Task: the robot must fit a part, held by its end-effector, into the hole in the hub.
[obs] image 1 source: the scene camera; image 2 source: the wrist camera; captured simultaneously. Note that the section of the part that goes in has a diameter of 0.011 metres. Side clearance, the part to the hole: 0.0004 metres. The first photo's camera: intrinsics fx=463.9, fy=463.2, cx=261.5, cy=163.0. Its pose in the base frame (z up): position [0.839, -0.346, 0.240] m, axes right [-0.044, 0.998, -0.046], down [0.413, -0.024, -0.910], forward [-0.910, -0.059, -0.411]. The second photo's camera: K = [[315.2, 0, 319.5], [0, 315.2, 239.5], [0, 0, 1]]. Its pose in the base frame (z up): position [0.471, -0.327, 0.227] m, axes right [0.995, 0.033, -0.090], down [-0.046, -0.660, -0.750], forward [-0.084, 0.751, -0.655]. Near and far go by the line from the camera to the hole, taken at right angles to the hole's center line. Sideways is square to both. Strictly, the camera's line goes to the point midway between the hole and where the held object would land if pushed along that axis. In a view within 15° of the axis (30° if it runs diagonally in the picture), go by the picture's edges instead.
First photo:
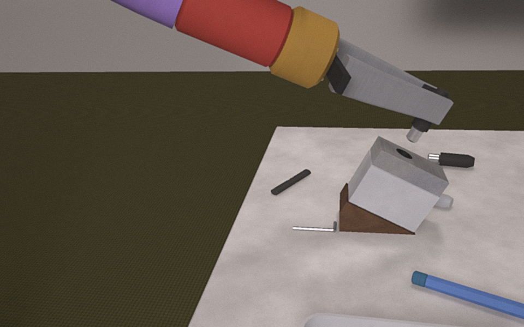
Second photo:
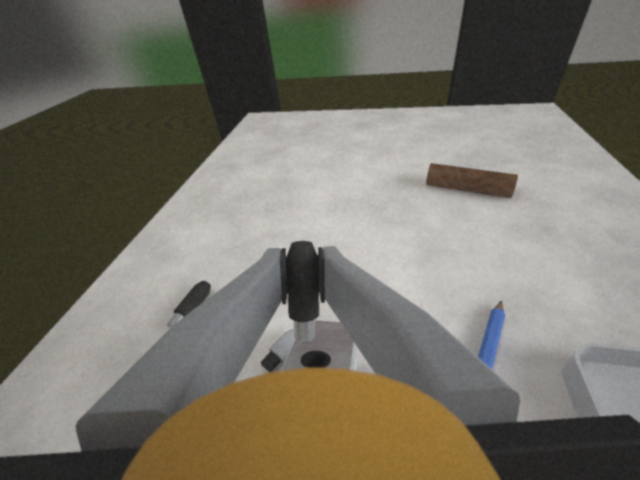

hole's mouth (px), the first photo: [404, 153]
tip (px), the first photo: [410, 140]
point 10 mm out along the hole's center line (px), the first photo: [410, 144]
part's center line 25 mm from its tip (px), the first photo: [426, 116]
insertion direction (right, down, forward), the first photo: [-0.40, 0.80, 0.44]
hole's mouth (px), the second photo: [315, 359]
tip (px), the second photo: [304, 338]
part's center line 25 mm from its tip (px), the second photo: [303, 294]
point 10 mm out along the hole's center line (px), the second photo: [315, 342]
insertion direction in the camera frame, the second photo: [0.02, 0.97, 0.25]
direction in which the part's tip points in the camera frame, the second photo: [0.02, 0.97, 0.25]
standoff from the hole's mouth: 12 mm
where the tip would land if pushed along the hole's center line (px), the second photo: [305, 358]
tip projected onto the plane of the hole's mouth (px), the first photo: [403, 151]
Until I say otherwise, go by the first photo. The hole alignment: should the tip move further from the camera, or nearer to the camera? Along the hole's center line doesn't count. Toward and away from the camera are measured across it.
nearer
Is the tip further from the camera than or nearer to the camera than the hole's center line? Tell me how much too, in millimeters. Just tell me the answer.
further, 5 mm
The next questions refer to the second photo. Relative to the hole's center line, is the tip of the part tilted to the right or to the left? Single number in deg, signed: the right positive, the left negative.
0
